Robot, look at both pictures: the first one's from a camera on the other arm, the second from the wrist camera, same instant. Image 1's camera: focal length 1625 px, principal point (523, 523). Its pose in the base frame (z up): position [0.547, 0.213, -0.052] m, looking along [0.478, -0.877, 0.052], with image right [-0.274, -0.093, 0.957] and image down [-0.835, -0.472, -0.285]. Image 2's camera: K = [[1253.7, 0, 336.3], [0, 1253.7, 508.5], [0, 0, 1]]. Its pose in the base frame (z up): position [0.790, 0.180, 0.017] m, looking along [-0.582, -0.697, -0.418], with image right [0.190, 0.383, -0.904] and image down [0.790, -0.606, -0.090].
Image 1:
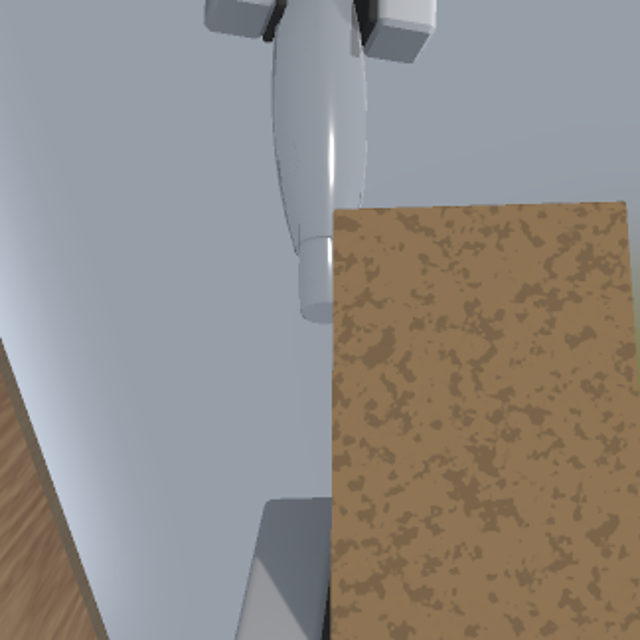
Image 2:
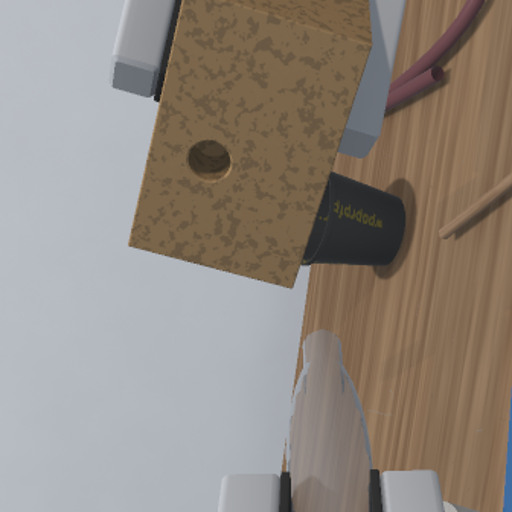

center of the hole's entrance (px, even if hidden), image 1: (525, 324)
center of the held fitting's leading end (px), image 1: (325, 313)
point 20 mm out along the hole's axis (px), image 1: (518, 155)
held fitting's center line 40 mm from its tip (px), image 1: (317, 18)
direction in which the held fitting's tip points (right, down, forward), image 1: [0.07, 0.94, -0.33]
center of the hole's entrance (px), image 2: (209, 161)
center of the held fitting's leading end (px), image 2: (321, 345)
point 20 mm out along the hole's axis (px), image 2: (198, 229)
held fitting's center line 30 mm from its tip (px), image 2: (329, 471)
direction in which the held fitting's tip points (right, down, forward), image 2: [-0.04, -0.65, 0.76]
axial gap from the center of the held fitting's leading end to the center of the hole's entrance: 1.2 cm
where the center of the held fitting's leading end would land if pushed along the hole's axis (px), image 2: (322, 303)
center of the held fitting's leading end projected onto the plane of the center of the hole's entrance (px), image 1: (324, 406)

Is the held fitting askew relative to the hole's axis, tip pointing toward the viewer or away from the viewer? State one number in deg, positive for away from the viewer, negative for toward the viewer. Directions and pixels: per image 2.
1

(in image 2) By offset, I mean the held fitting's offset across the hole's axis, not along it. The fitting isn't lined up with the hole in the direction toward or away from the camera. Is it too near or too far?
Too far

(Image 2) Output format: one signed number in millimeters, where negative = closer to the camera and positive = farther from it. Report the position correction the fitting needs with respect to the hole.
-22

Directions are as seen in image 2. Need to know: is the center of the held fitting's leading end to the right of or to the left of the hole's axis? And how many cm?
right, 1.8 cm

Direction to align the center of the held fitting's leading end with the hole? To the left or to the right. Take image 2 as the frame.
left

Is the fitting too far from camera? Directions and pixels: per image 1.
Yes

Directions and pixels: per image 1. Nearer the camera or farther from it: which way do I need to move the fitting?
Nearer the camera.
